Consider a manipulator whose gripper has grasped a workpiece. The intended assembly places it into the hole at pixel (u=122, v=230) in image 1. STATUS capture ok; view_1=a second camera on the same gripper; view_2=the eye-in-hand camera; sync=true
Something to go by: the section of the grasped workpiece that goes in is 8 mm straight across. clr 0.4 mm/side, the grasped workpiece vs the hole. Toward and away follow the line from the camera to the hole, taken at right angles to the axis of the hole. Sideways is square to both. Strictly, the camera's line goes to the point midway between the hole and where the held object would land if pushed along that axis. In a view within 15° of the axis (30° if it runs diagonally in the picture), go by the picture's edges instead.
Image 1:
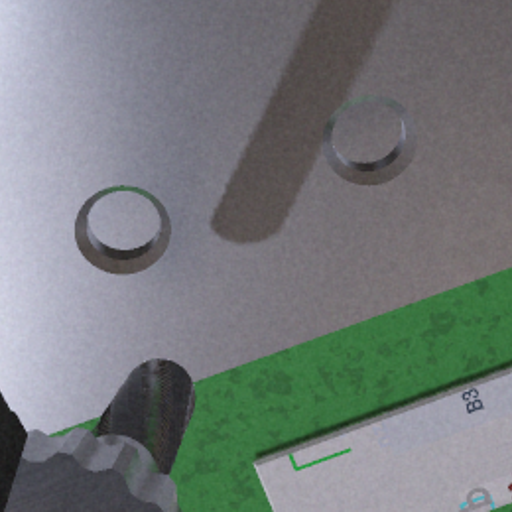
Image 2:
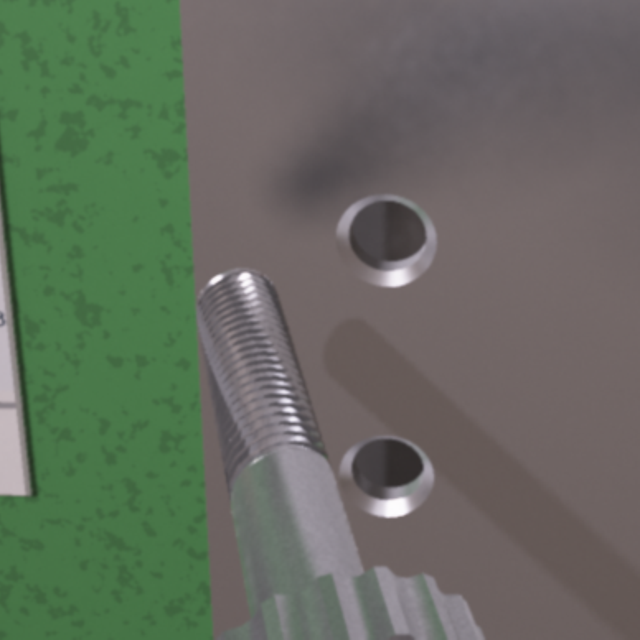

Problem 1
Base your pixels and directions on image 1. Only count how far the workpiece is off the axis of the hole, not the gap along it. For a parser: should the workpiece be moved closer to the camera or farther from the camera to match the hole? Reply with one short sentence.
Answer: It should be moved closer to the camera.
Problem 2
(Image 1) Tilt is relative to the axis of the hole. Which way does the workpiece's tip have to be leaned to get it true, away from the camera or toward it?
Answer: Toward
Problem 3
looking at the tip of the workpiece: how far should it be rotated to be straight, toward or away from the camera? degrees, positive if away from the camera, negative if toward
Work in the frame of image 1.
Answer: -21°
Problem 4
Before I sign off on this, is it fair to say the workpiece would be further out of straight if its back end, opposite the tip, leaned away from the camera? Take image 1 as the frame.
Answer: No
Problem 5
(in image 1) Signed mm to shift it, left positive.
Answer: 6 mm
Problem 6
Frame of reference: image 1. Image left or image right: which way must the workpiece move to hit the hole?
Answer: Image left
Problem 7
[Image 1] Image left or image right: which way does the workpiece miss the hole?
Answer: Image right
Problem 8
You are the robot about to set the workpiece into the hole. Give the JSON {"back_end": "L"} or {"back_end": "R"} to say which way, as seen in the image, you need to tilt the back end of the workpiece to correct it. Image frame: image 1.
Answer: {"back_end": "R"}
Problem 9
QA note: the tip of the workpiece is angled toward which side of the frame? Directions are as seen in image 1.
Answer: Right
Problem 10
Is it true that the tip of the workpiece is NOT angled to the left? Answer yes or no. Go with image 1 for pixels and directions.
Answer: yes
